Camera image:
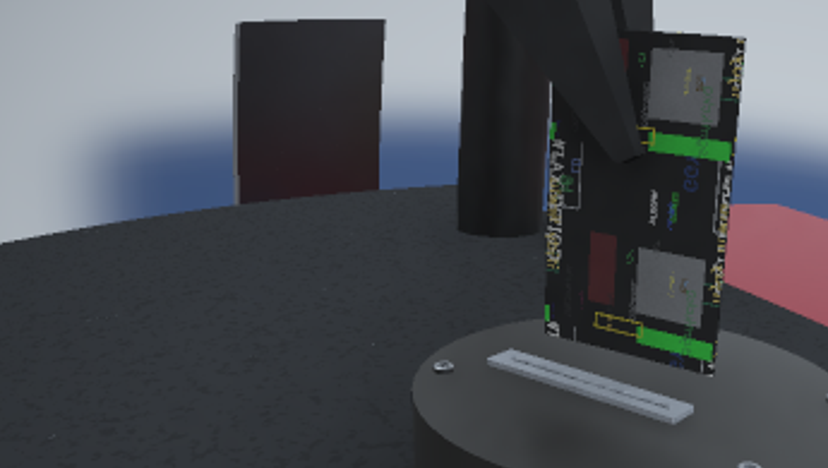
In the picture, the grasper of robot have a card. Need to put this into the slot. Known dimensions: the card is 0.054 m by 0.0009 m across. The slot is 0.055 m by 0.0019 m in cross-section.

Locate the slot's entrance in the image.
(585, 380)

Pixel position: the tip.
(625, 353)

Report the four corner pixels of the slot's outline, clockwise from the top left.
(510, 358), (514, 357), (669, 405), (665, 407)

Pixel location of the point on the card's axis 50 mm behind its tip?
(635, 170)

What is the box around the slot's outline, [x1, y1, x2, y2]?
[510, 357, 669, 407]

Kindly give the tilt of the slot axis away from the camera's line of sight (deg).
68°

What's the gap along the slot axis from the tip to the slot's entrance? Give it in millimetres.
11.2 mm

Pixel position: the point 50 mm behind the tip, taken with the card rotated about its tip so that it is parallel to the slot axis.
(642, 170)

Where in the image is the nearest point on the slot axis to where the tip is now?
(588, 343)

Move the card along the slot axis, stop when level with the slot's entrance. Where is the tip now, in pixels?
(621, 391)

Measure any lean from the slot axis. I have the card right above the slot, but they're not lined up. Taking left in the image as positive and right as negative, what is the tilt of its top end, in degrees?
2°

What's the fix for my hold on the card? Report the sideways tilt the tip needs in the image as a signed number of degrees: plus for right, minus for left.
-2°

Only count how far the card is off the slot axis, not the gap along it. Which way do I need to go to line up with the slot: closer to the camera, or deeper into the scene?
Deeper into the scene.

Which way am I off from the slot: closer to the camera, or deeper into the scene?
Closer to the camera.
